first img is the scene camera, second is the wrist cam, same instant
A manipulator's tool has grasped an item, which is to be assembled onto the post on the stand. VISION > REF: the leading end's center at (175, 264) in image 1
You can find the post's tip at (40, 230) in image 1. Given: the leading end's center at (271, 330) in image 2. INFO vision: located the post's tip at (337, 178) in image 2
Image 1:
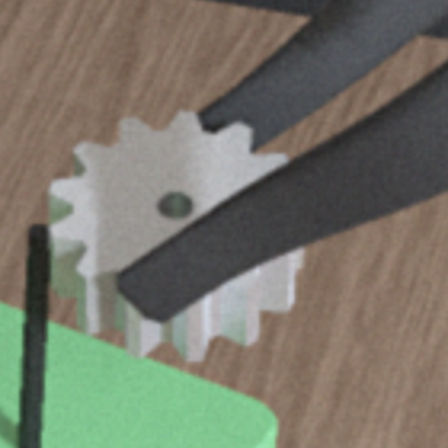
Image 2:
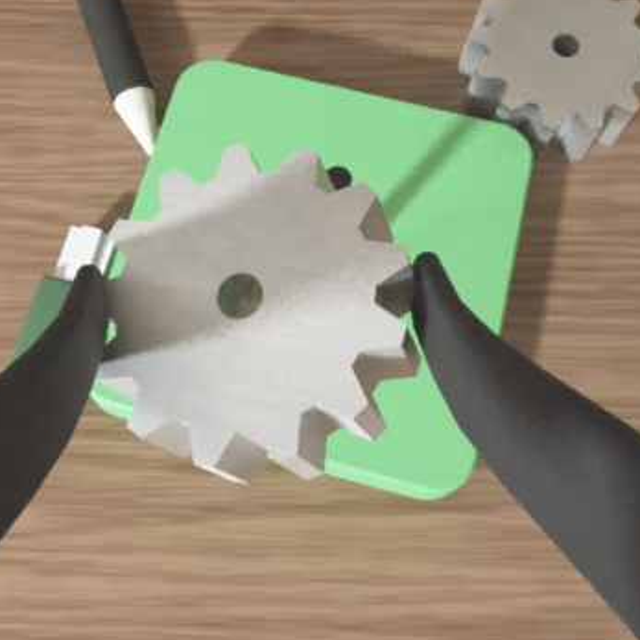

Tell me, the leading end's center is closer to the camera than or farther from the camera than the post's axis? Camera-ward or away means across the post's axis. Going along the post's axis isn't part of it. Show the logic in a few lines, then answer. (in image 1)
Image 1: leading end at (175, 264), post at (40, 230)
Image 2: leading end at (271, 330), post at (337, 178)
Let g be the gap along the axis, d the offset away from image 1's camera, and s the offset to the right in image 1
s ≈ 26.8 mm
In image 1 it looks -5.3 mm out along the axis: 0.82 g + 0.57 d - 0.01 s = -5.3
In image 2 it looks -6.8 mm across the axis (right is positive): 0.93 d + 0.37 s = -6.8
Solving: g = 6.4 mm, d = -18.0 mm
Answer: closer
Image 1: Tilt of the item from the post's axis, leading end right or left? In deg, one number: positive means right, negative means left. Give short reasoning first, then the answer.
Leading end at (175, 264)
10 mm back along its center line: (175, 231)
If it were straight, that would be at (178, 222)
The difference has a component of 2.7 px left
At about 5.26 px/mm, that's 2.7 / 5.26 = 0.5 mm
Its top leans asin(0.5 / 10) = 3° that way, so its leading end points right
Answer: 3
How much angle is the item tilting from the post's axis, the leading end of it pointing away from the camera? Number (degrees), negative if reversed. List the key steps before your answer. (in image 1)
If it were straight, the item would be seen about 55° from end-on
It's seen about 40° from end-on
Its top leans 55 - 40 = 15° closer to the camera, so its leading end points farther from the camera
Answer: 15
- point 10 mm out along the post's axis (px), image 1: (42, 189)
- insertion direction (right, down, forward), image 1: [0.03, 0.79, 0.61]
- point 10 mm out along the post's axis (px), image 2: (342, 151)
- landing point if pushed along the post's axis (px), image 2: (271, 341)
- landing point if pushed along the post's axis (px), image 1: (173, 291)
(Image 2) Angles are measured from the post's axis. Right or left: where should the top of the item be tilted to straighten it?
right
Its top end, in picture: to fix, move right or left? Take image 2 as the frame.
right
